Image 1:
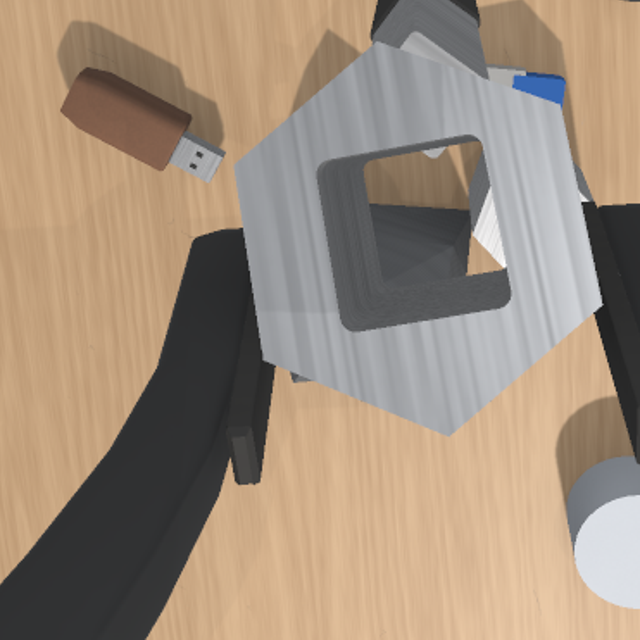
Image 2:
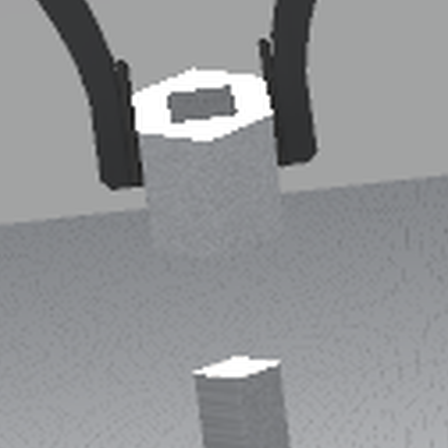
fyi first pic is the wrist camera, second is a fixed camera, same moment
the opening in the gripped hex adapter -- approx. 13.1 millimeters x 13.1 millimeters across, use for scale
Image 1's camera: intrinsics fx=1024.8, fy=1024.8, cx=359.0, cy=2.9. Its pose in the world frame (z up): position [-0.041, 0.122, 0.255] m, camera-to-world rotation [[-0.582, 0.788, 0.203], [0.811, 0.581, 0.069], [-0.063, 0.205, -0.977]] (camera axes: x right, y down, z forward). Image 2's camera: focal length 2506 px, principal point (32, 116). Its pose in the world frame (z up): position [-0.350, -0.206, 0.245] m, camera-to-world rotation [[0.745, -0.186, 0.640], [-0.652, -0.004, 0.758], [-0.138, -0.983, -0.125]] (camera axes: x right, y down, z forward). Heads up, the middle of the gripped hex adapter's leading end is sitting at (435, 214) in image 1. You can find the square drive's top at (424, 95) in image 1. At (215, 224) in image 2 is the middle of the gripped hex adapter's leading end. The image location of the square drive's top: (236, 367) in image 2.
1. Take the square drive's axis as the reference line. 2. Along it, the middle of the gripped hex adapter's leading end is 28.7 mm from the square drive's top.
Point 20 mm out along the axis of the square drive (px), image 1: (424, 149)
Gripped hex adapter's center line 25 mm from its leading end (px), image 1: (414, 230)
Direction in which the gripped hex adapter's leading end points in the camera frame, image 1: [0.14, 0.15, 0.98]
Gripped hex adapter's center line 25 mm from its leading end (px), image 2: (202, 115)
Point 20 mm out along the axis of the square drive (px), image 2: (223, 270)
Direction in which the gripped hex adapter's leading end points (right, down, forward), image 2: [0.13, 0.87, 0.47]
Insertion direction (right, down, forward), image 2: [0.14, 0.98, 0.12]
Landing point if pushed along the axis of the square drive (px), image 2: (233, 363)
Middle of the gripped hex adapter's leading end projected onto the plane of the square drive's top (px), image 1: (433, 124)

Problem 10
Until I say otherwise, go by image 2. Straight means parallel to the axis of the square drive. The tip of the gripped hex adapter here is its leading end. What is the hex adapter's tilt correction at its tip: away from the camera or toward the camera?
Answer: The tip needs 21° toward the camera.

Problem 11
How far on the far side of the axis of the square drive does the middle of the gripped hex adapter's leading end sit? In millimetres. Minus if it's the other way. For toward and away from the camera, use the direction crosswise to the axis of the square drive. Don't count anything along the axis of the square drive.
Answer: 4.0

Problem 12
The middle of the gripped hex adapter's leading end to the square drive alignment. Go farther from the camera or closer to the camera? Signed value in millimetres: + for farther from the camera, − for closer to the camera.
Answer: -4.0

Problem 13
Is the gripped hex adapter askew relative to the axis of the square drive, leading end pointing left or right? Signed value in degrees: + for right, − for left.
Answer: -1
